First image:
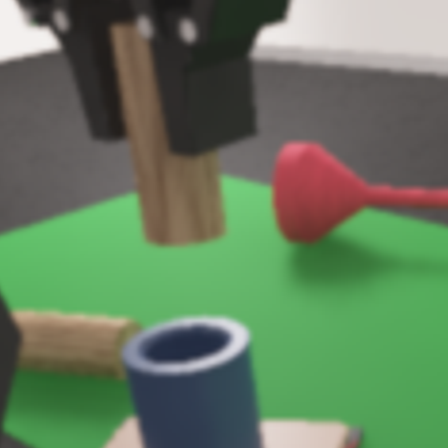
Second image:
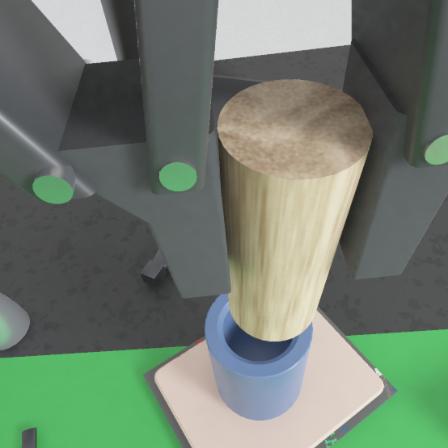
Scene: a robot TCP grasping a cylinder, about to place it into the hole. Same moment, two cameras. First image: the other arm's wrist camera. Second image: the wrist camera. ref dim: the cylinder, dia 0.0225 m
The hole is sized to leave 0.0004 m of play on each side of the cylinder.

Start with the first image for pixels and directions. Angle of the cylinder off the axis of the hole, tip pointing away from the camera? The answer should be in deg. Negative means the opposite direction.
-3
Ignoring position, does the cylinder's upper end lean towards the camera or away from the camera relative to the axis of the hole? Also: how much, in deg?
Away, 3°
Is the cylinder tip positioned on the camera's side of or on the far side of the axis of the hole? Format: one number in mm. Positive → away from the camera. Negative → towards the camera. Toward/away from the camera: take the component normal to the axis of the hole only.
7
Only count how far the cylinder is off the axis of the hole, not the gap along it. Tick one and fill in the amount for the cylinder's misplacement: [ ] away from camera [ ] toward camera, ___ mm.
Away from camera, 7 mm
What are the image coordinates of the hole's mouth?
(185, 343)
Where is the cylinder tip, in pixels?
(185, 234)
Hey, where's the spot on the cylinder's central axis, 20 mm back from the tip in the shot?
(176, 162)
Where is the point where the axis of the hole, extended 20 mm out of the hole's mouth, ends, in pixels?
(173, 277)
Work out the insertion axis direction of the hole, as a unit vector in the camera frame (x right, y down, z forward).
[0.06, 0.88, 0.47]
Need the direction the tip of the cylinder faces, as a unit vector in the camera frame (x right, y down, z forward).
[0.04, 0.91, 0.41]
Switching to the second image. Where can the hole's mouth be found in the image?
(258, 324)
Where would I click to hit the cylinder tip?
(272, 299)
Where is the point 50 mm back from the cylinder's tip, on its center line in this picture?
(290, 152)
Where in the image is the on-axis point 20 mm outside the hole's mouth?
(257, 292)
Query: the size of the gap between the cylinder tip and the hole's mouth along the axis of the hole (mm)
29 mm
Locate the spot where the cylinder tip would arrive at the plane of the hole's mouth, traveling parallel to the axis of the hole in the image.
(270, 347)
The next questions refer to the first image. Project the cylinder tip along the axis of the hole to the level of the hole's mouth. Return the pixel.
(202, 330)
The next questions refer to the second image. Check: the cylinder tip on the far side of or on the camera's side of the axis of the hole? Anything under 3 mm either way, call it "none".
Camera's side
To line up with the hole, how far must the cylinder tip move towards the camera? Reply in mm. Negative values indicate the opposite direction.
-8
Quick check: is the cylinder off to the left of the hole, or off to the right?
It's off to the right.
